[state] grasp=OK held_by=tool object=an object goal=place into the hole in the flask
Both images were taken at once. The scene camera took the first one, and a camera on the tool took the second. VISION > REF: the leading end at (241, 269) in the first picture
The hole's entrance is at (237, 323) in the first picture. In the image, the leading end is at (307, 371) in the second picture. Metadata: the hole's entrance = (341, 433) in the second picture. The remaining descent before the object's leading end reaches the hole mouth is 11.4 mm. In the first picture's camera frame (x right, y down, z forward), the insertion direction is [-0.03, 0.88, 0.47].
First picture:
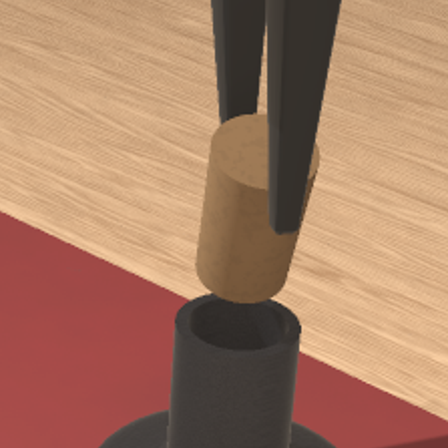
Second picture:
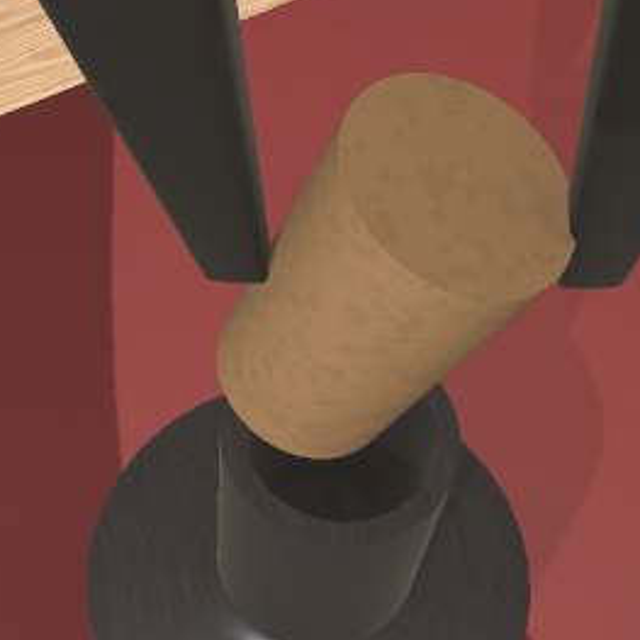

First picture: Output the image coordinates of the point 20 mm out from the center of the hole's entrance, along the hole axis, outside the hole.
(244, 247)
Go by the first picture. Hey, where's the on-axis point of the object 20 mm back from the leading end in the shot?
(253, 207)
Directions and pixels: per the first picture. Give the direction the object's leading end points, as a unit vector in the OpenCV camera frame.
[-0.07, 0.70, 0.71]
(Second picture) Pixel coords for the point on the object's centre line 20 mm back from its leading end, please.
(382, 281)
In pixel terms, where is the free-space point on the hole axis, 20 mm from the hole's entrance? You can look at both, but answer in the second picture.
(359, 345)
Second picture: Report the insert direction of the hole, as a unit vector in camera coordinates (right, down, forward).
[-0.13, 0.45, 0.88]
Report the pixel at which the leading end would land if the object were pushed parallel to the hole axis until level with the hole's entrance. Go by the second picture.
(300, 420)
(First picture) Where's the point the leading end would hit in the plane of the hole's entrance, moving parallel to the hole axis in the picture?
(237, 312)
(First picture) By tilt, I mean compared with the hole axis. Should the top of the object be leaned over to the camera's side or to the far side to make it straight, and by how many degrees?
To the far side, 17 degrees.
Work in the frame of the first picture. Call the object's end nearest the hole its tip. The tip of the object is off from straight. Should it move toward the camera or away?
toward
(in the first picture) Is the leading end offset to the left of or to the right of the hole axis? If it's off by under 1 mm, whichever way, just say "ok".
ok
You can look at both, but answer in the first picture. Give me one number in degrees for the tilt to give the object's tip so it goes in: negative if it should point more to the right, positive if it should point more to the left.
-5°
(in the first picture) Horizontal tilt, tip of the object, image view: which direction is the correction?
Right
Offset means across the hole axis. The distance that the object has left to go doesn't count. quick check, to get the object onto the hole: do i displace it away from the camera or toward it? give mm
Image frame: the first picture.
toward the camera, 5.1 mm
